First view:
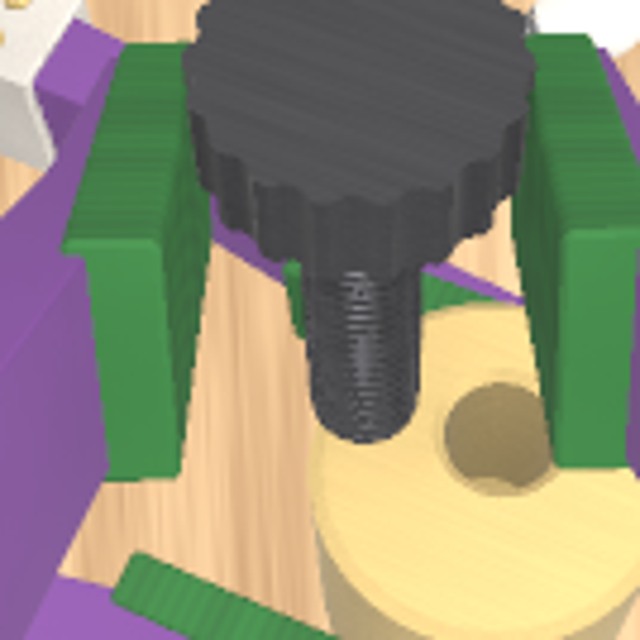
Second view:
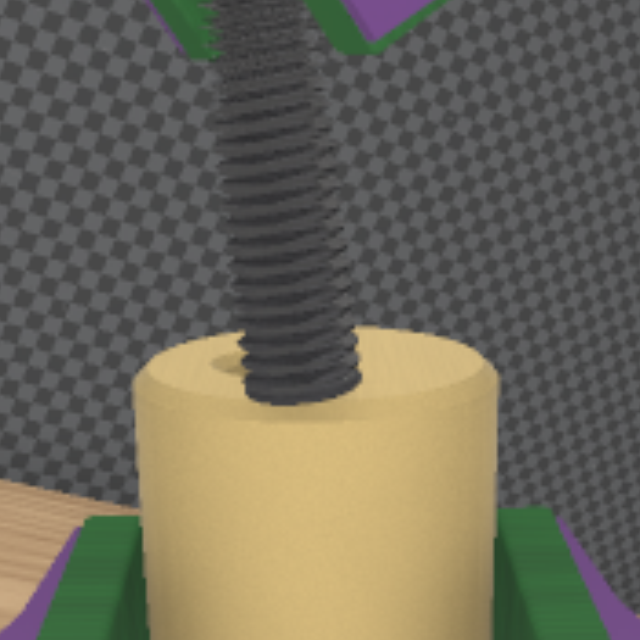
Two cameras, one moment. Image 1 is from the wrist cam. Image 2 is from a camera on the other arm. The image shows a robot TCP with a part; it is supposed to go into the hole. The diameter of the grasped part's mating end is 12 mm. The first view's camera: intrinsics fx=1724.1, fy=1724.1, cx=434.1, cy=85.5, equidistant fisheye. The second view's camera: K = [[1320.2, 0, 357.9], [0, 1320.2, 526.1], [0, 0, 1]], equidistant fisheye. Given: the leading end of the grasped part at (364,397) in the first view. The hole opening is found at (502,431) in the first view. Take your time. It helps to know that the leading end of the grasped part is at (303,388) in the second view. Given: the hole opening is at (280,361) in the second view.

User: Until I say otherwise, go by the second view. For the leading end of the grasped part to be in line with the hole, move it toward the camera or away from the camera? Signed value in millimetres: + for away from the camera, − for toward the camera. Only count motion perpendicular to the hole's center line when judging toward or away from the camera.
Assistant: 15
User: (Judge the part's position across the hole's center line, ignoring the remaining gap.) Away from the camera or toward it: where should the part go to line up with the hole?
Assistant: Away from it
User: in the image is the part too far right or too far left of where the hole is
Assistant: too far right
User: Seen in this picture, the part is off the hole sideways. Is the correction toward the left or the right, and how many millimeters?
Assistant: Toward the left, 2 mm
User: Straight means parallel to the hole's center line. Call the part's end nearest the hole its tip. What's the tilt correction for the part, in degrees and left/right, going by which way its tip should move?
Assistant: 5.5° left
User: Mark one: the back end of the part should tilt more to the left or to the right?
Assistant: right
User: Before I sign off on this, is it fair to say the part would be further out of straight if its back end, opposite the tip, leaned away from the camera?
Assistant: No
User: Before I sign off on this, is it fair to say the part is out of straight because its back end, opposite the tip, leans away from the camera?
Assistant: No
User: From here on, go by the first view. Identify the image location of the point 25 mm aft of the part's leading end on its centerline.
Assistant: (362,276)
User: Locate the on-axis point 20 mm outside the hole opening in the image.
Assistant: (515,359)
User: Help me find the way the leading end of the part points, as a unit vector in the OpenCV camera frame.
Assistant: [-0.02, 0.62, 0.78]
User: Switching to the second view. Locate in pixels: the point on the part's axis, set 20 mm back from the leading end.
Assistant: (279,186)
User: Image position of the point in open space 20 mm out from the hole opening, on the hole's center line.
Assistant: (276,178)
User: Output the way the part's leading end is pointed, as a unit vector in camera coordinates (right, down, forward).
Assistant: [0.10, 0.92, 0.38]
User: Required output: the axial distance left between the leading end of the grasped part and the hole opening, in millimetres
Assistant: 1
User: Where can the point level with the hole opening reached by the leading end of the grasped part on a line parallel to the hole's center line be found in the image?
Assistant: (303,395)
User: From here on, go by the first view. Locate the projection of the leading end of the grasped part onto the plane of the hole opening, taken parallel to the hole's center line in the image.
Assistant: (364,400)
